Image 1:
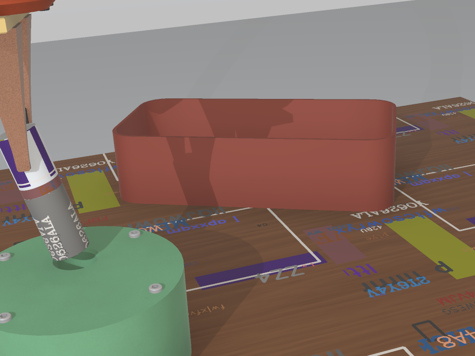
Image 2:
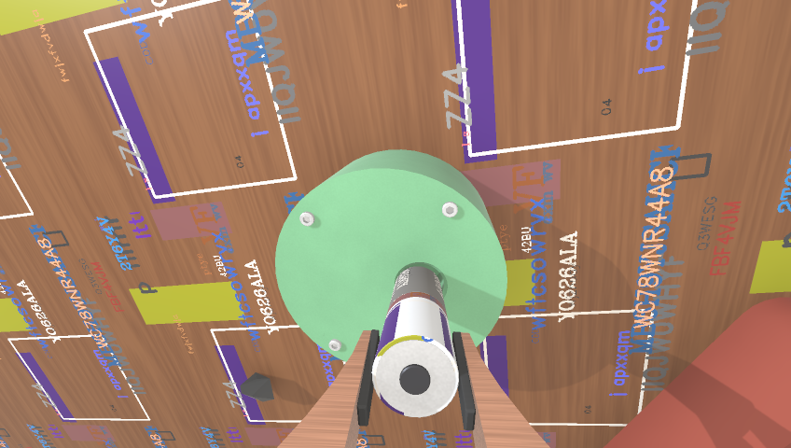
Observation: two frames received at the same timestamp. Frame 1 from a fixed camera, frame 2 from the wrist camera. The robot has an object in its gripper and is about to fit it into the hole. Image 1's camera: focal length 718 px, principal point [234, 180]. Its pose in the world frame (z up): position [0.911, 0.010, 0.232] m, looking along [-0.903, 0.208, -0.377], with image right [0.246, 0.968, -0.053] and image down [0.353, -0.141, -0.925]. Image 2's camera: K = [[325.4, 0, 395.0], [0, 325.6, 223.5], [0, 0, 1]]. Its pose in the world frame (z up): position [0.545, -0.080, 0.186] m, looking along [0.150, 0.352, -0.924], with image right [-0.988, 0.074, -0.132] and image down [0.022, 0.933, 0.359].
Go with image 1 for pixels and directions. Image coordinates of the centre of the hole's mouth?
[76, 258]
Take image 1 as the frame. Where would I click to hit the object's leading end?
[71, 250]
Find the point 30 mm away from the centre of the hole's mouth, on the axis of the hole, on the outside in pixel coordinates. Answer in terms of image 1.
[68, 207]
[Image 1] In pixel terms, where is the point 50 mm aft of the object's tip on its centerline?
[32, 167]
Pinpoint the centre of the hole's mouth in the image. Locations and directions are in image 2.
[420, 285]
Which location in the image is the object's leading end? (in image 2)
[417, 288]
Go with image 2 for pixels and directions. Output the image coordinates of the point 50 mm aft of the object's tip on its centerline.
[416, 339]
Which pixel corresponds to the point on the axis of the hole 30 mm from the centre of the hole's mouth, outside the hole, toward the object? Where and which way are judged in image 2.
[416, 327]
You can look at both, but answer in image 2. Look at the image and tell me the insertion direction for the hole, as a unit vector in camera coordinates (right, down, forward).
[0.13, -0.36, 0.92]
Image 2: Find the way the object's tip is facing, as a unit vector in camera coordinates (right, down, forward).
[0.08, -0.11, 0.99]
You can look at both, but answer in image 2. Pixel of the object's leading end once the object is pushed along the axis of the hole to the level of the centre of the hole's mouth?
[418, 282]
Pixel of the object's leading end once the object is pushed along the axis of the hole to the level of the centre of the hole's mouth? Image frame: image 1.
[72, 260]
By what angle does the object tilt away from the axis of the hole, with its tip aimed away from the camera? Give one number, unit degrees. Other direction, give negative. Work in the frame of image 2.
+15
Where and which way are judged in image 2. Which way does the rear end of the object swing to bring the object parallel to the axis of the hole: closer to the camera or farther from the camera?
Farther
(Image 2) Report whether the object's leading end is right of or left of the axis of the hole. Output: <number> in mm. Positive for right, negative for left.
-1.2
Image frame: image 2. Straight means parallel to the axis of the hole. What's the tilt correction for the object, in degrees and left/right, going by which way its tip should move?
2° right
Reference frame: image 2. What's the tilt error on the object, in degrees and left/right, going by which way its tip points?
2° left
